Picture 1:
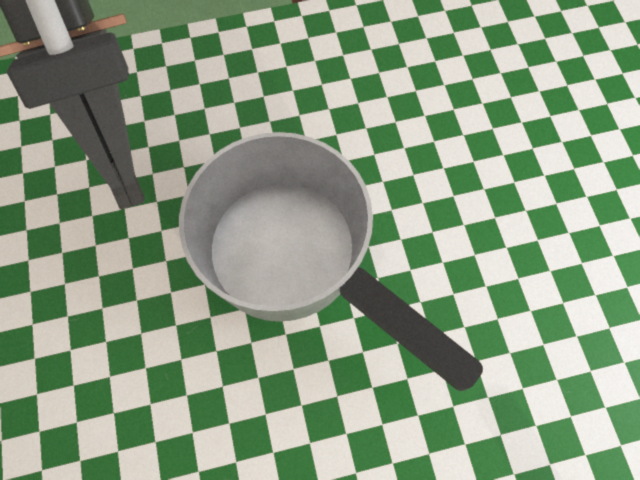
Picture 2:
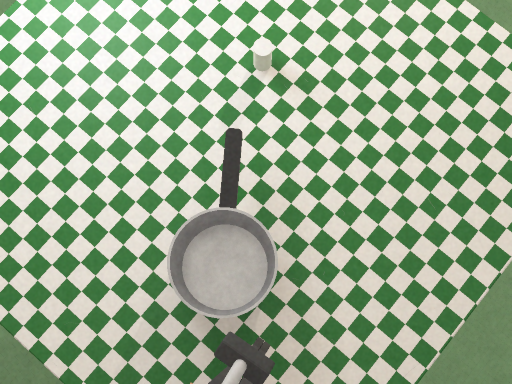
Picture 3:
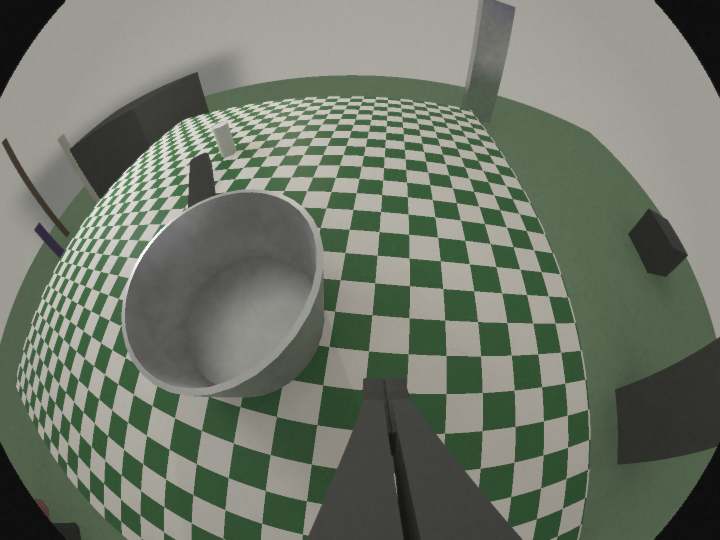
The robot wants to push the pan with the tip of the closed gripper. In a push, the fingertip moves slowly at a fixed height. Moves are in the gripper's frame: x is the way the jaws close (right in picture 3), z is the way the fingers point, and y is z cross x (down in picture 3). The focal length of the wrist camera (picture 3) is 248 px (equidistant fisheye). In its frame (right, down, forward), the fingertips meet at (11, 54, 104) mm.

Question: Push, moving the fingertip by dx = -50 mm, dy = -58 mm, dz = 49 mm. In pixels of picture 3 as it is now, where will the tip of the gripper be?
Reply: (297, 255)

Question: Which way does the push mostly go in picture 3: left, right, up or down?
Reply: up

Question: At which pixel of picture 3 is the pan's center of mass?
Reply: (231, 296)

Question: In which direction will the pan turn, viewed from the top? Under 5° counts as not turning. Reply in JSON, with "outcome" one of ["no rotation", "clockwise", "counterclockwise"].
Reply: {"outcome": "counterclockwise"}

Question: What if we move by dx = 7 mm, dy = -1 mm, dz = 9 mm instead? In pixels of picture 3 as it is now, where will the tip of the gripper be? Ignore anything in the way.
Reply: (397, 376)

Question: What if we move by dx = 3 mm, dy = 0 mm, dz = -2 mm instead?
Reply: (389, 391)

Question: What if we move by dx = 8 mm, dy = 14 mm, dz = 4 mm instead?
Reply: (396, 405)

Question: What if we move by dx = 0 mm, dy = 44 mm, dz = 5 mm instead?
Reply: (378, 445)
